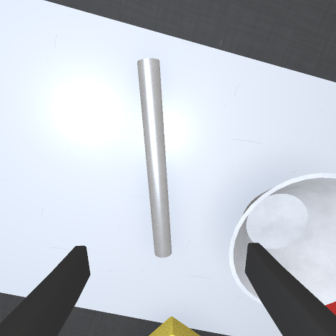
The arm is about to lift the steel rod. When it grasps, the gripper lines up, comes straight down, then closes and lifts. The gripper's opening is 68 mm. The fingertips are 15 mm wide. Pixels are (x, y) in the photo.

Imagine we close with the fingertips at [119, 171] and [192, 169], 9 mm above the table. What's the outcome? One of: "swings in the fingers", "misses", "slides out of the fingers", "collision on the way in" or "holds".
holds
